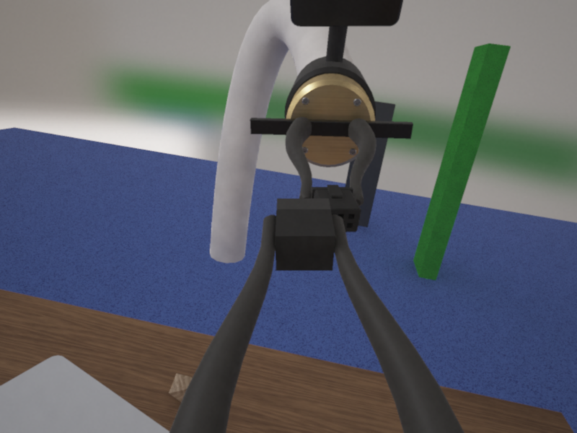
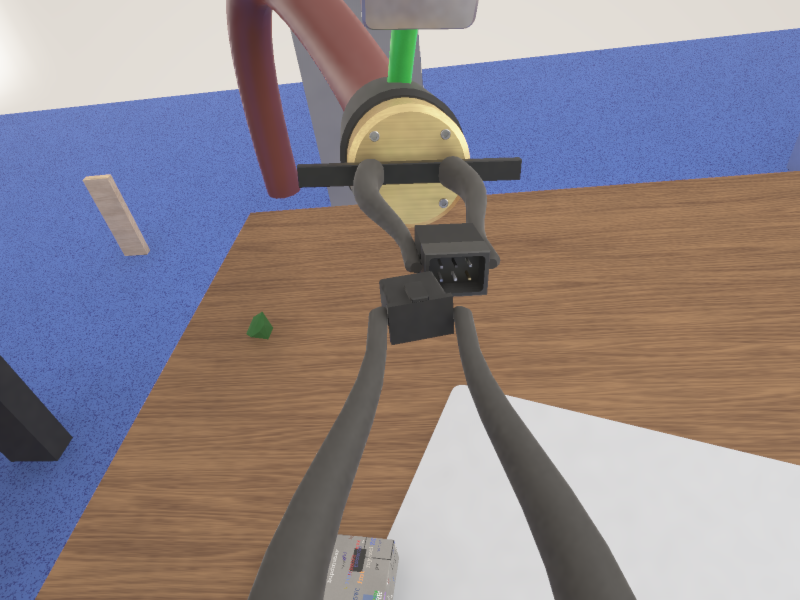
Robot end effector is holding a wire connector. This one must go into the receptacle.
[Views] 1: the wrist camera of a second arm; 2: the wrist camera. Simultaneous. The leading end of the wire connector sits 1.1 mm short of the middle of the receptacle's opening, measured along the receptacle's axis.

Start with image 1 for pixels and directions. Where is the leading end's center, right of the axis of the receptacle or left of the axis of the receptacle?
Right
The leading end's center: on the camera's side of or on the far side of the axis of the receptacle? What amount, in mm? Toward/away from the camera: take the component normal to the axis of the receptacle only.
6.1 mm to the far side
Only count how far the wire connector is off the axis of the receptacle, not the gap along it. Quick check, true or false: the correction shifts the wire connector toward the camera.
True
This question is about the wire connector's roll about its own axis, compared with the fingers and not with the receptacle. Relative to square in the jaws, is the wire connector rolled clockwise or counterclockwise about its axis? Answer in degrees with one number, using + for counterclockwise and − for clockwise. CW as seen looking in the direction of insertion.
4
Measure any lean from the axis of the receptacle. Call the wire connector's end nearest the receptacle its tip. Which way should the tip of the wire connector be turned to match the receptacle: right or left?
Left
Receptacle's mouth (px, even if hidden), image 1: (302, 214)
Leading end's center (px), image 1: (340, 221)
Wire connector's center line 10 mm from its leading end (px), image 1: (334, 207)
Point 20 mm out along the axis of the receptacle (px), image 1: (300, 188)
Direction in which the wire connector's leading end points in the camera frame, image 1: [0.12, 0.54, -0.83]
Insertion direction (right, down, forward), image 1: [0.00, 0.54, -0.84]
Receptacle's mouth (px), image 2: (456, 275)
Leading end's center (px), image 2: (406, 291)
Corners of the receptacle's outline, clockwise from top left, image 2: (429, 258), (485, 255), (483, 291), (428, 294)
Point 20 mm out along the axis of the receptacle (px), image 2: (472, 308)
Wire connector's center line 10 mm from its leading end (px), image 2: (415, 307)
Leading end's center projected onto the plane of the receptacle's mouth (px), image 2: (406, 289)
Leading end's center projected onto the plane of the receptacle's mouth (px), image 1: (340, 222)
